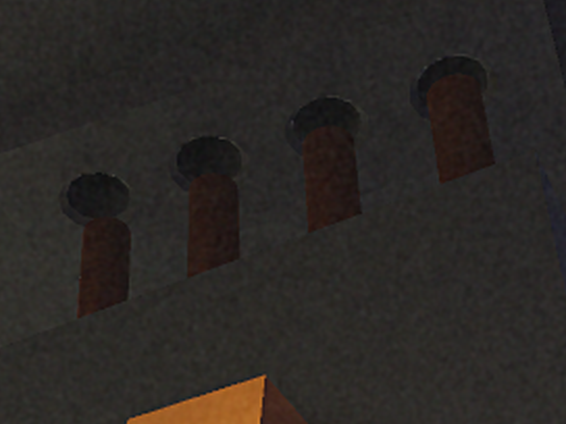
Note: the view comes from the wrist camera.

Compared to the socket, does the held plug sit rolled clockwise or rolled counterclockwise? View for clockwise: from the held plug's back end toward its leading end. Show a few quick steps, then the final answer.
Across its leading end, its midline runs from (89, 240) to (476, 85)
Matched to the socket, that would run from (78, 227) to (483, 102)
So it's rolled about 6° counterclockwise
Final answer: Counterclockwise
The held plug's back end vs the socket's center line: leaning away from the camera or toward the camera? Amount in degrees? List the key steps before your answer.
If it were straight, the held plug would be seen about 43° from end-on
It's seen about 45° from end-on
Its back end leans 45 - 43 = 2° away from the camera, so its leading end points toward the camera
Final answer: Away, 2°
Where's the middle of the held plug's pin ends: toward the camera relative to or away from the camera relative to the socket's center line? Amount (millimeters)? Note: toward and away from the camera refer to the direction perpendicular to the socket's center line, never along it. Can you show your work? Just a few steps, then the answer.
Leading end at (269, 168), socket at (267, 148)
Gap along the axis ≈ 2.3 mm
Pushed straight in, it lands at (268, 143)
Its miss has a component of 5.2 px toward the camera
Scale that way ≈ 11.92 px/mm
Offset = 5.2 / 11.92 = 0.4 mm
Final answer: Toward, 0.4 mm
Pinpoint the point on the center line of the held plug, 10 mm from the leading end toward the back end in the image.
(275, 292)
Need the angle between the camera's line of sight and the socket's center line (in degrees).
42°
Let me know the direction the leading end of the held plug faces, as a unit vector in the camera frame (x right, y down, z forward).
[0.00, -0.82, 0.57]
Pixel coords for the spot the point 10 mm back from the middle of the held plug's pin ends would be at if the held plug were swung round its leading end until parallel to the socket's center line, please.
(274, 289)
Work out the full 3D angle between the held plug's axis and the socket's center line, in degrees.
1°
